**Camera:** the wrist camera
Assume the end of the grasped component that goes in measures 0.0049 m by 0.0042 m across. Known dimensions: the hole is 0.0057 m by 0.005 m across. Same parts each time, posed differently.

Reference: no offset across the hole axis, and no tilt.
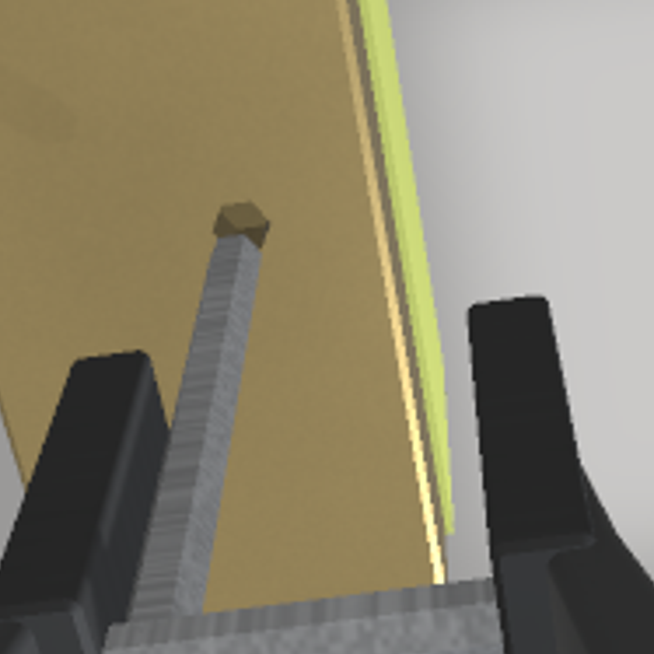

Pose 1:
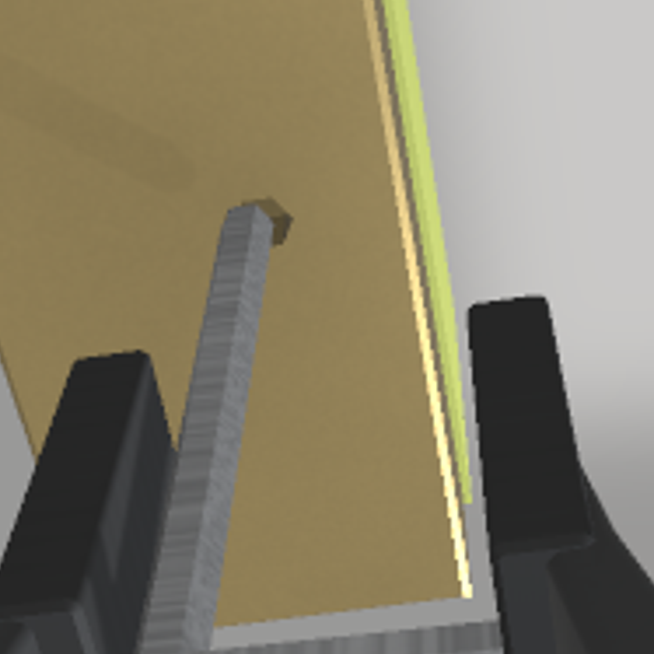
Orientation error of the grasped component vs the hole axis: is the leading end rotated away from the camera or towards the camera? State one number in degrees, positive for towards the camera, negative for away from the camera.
1

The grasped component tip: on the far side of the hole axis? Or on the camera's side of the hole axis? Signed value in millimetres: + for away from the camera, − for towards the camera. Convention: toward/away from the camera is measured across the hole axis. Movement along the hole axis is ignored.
-1.0

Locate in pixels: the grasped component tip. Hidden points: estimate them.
(247, 225)

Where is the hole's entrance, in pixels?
(262, 223)

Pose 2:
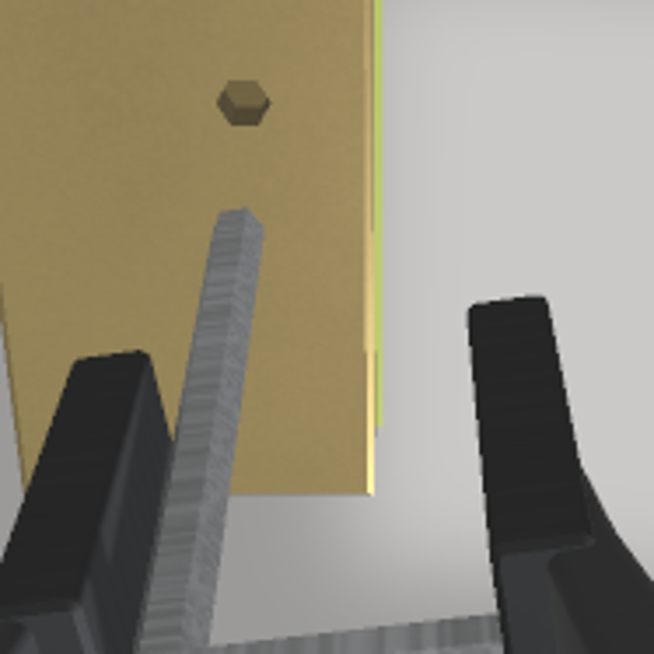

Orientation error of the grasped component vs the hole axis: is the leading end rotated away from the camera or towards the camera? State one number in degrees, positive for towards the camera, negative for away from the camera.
4

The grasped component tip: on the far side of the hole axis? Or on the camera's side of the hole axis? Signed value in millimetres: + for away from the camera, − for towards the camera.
2.3

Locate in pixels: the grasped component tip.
(238, 229)

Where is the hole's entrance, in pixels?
(243, 103)

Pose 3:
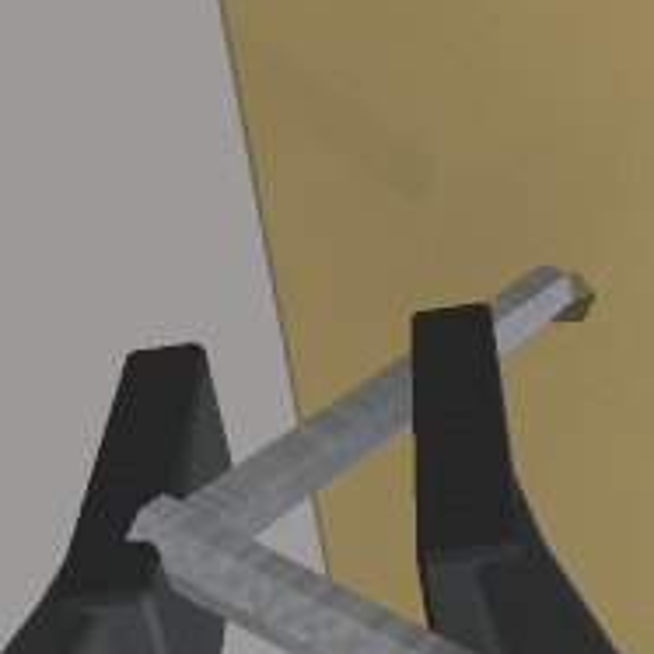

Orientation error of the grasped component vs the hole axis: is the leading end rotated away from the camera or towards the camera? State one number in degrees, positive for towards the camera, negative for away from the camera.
-2

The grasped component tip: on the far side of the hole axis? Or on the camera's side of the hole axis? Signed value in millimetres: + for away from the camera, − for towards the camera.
-2.5

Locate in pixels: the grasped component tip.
(550, 288)

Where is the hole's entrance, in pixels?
(565, 297)
